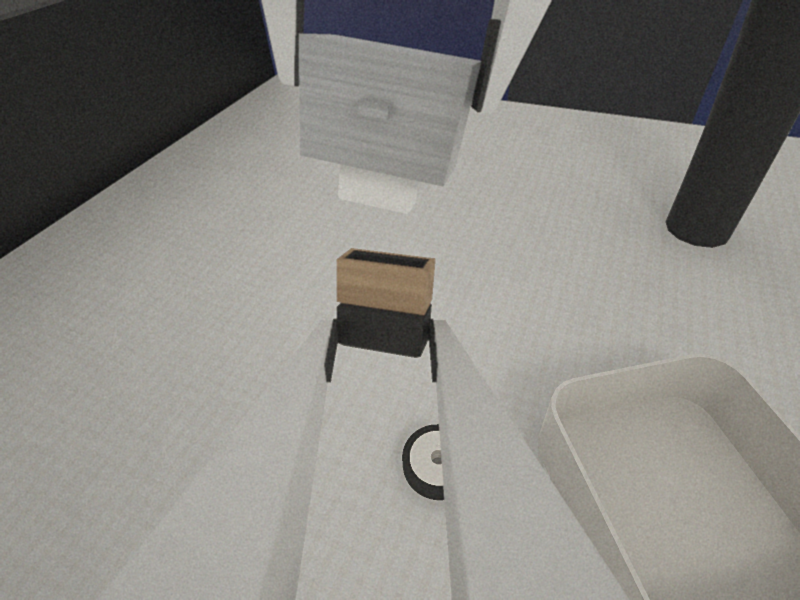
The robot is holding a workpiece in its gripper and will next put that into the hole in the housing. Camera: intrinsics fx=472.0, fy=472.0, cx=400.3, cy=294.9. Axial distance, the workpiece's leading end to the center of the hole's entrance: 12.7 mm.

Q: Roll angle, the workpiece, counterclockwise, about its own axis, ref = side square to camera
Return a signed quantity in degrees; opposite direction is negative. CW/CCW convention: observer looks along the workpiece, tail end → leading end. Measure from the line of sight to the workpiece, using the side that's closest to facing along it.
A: -14

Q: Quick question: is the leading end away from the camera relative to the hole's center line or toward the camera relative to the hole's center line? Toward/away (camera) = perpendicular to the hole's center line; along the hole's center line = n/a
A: Away

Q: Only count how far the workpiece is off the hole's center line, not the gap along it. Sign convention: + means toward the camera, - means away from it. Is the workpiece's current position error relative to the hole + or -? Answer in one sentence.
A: The error is -.

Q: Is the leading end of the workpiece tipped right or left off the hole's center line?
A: Left

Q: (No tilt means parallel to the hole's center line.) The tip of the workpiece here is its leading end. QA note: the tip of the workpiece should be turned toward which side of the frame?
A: Right

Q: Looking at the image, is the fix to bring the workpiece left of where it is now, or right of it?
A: The fix is to bring it right.

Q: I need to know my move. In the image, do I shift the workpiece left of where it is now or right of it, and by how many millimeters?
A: Right of it, 3.1 mm

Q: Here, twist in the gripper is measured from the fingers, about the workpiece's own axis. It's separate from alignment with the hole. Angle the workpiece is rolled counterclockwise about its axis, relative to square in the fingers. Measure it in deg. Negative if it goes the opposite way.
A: -19

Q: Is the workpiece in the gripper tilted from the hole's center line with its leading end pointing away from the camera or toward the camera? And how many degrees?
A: 9 degrees away
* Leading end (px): [376, 202]
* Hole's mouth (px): [387, 258]
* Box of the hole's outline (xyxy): [346, 250, 426, 267]
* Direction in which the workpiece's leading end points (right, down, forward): [-0.15, 0.85, 0.50]
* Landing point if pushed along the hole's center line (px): [374, 252]
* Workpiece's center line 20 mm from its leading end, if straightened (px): [379, 115]
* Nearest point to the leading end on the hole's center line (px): [389, 207]
